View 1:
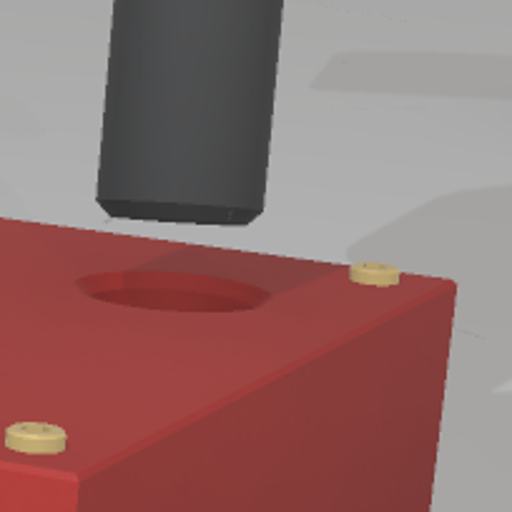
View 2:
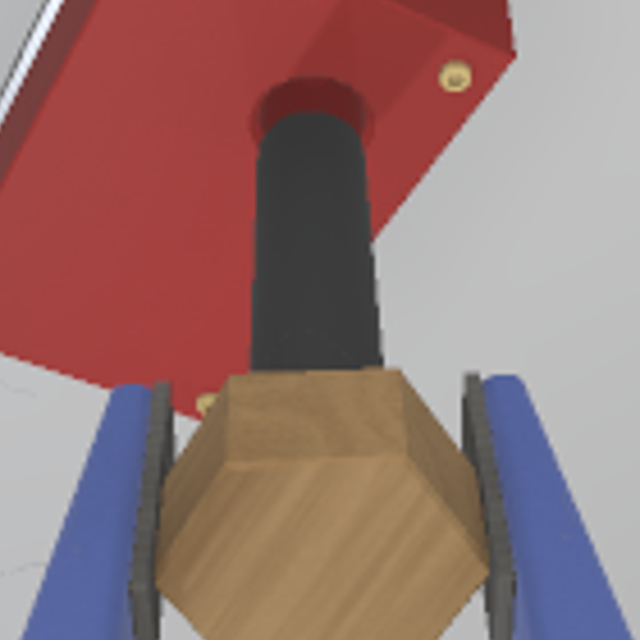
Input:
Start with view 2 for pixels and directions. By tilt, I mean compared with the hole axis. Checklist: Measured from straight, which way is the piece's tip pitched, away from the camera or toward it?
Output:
The tip is pitched 12° away from the camera.

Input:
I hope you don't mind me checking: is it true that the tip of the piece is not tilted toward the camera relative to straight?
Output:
Yes
